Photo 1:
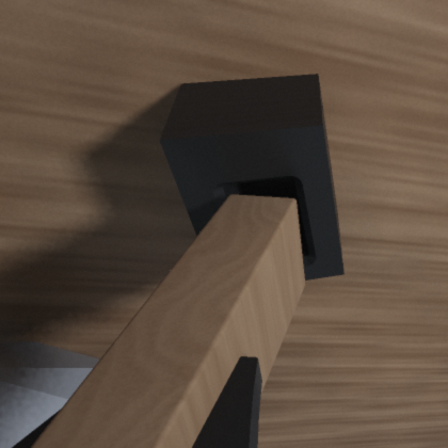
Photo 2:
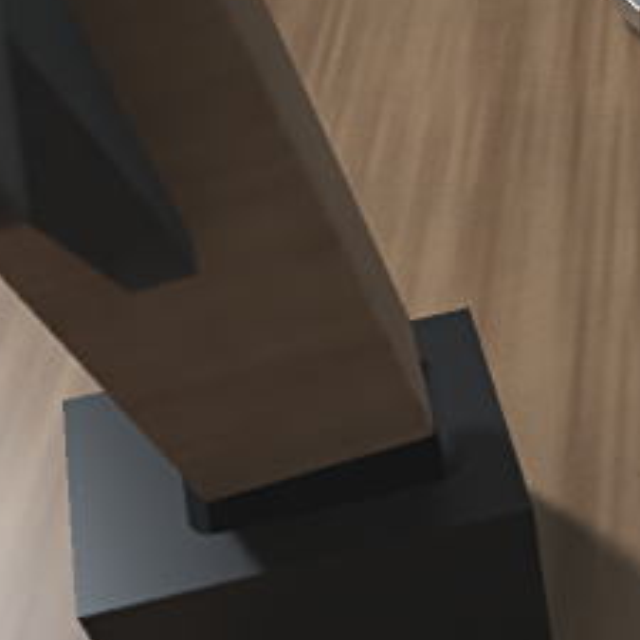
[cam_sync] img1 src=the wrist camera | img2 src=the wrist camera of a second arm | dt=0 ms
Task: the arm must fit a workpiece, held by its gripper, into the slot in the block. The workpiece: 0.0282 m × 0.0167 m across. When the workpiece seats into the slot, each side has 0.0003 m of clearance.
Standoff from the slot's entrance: 5.6 mm
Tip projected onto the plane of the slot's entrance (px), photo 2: [317, 442]
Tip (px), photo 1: [269, 242]
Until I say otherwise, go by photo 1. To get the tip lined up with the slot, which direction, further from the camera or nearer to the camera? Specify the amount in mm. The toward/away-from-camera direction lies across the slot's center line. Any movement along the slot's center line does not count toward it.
0.1 mm nearer
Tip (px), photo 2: [306, 407]
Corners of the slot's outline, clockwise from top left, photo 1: [221, 189], [293, 181], [309, 260], [246, 269]
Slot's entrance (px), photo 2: [317, 443]
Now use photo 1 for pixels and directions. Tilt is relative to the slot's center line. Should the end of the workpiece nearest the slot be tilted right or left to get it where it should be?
left
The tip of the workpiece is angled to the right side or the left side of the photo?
It is angled to the right side.
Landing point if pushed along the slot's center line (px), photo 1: [269, 228]
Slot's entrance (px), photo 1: [269, 228]
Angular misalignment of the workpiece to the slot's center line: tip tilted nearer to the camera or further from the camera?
Further
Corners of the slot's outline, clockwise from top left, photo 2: [191, 422], [421, 368], [448, 466], [205, 524]
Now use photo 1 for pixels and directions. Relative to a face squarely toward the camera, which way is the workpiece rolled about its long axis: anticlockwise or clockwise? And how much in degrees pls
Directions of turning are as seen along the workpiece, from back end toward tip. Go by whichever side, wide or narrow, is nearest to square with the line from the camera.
29° anticlockwise
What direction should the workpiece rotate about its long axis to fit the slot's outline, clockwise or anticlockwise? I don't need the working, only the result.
Anticlockwise
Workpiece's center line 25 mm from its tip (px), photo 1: [231, 310]
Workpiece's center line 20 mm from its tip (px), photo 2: [241, 306]
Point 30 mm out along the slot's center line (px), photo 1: [264, 317]
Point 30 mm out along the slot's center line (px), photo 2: [247, 226]
